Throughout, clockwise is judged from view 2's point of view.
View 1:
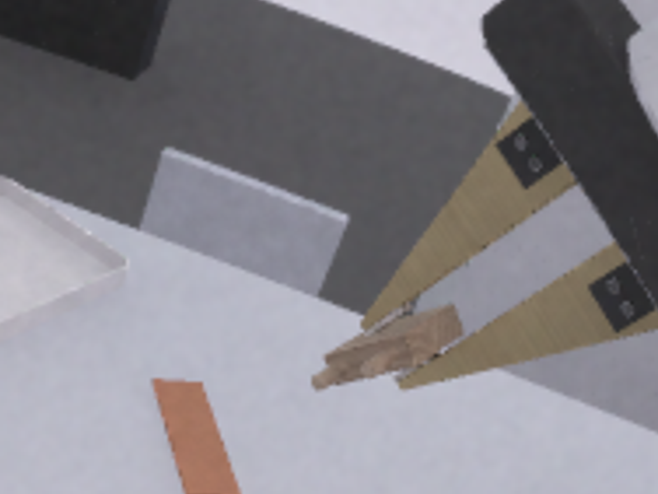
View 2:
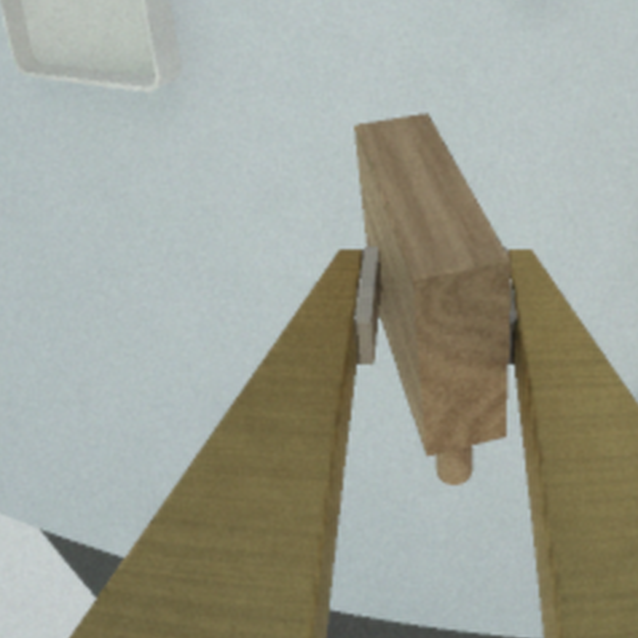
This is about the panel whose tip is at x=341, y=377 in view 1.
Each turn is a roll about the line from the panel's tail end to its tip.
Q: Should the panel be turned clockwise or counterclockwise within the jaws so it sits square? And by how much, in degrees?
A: 15° clockwise
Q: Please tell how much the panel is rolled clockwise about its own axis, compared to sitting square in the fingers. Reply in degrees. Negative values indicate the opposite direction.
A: -15
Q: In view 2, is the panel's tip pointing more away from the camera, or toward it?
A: Away
